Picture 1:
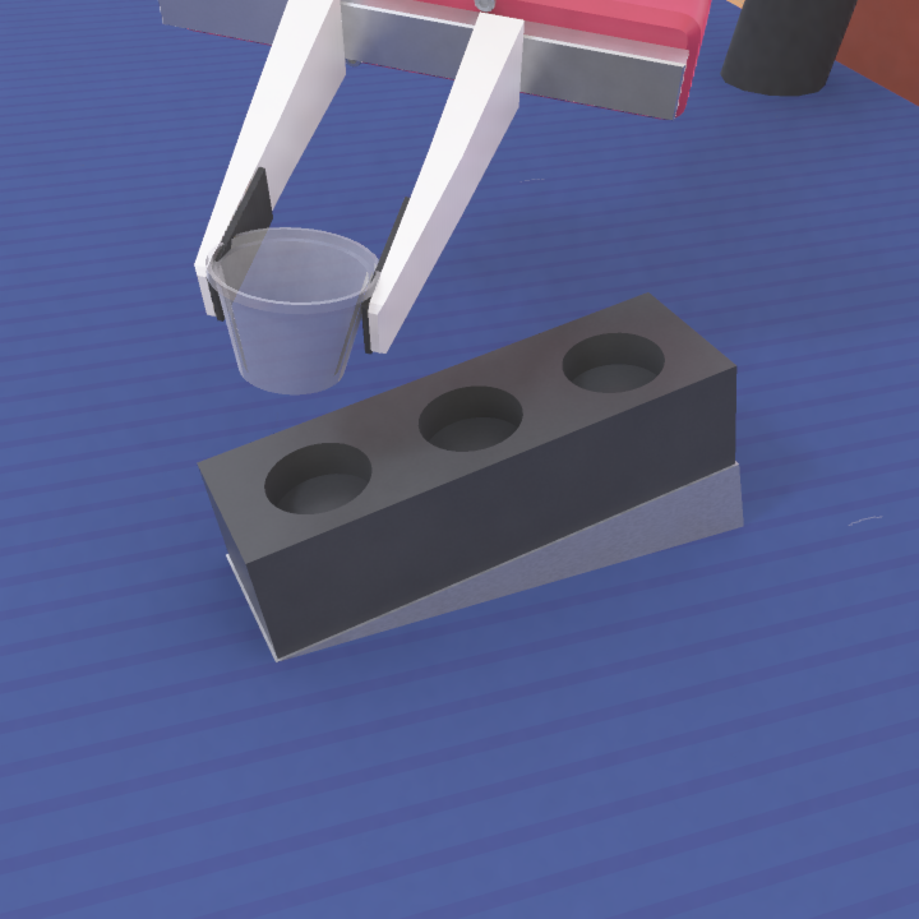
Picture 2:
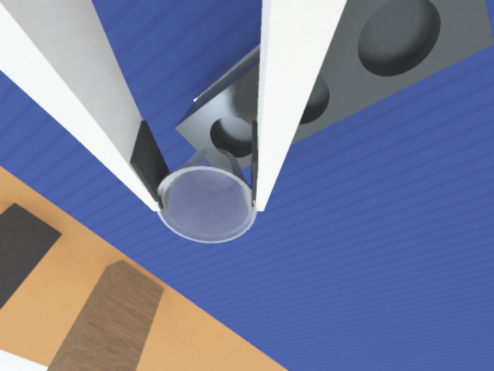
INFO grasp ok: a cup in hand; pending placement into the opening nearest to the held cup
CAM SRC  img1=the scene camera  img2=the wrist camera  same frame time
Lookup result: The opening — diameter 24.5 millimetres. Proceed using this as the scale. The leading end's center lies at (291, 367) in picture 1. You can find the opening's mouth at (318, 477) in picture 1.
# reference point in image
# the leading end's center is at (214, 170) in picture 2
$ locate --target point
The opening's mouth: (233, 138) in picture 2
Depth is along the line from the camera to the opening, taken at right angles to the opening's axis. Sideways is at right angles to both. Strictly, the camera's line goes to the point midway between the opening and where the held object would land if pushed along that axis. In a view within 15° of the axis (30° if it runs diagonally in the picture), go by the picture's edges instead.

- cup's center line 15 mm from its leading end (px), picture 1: (293, 303)
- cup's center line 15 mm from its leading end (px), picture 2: (209, 193)
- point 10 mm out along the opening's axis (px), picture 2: (228, 150)
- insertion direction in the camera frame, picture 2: [0.21, -0.69, 0.69]
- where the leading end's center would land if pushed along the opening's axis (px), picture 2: (231, 133)
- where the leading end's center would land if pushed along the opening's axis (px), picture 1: (319, 468)
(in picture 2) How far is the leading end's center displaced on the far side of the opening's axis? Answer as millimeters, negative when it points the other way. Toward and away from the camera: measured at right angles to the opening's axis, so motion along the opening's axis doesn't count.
-2.3
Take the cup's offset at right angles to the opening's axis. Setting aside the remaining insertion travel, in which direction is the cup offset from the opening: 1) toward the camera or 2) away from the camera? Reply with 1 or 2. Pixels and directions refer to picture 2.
1
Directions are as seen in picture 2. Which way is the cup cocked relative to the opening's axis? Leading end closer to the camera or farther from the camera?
farther
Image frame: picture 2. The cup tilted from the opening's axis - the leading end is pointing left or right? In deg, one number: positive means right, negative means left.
-7.2
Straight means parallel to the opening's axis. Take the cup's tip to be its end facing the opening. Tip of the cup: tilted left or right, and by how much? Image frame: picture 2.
Left by 7.2°
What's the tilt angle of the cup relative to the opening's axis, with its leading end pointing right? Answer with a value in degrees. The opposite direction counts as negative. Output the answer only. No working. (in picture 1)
-14.0
